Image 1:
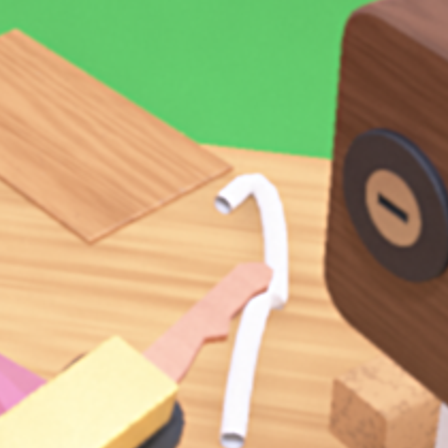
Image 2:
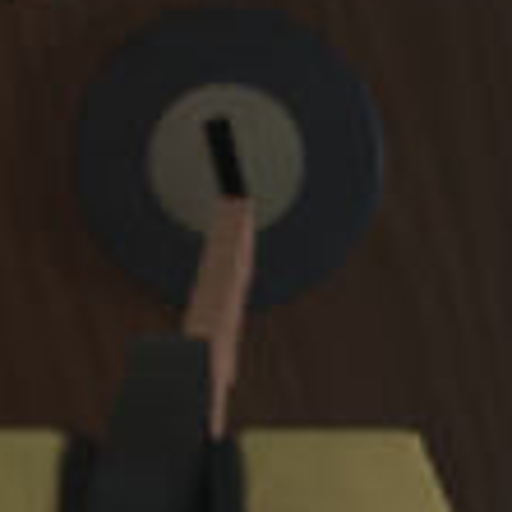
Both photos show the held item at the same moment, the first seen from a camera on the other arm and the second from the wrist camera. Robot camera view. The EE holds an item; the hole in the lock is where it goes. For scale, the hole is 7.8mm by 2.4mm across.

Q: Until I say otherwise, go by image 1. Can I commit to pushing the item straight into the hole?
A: No. Swing the item's back end 16 degrees up in the image and 4 degrees away from the camera, pivoting on its tip. Twist it 15 degrees counterclockwise, as seen from its back end. Move the item 1.0 mm up in the image and 2.2 mm away from the camera. Then guide it straight in.
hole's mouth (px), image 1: (392, 208)
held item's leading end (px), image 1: (268, 269)
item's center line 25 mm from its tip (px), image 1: (169, 362)
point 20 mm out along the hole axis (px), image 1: (299, 249)
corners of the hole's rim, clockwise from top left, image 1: (378, 191), (409, 214), (407, 225), (377, 202)
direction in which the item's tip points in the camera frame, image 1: [0.69, -0.58, 0.43]
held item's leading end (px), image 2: (238, 230)
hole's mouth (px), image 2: (225, 161)
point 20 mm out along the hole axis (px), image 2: (220, 189)
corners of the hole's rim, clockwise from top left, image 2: (201, 121), (228, 114), (249, 200), (223, 207)
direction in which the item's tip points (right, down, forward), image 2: [0.15, -0.36, 0.92]
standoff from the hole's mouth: 28.0 mm
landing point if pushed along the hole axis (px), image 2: (241, 183)
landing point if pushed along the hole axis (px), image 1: (402, 210)
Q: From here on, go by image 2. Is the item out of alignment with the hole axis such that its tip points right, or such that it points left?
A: right
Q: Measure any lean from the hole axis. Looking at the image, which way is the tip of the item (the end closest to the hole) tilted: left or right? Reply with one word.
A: right
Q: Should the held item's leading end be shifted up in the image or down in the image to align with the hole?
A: up
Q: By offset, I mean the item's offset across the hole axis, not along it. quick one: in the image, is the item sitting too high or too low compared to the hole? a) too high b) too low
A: b
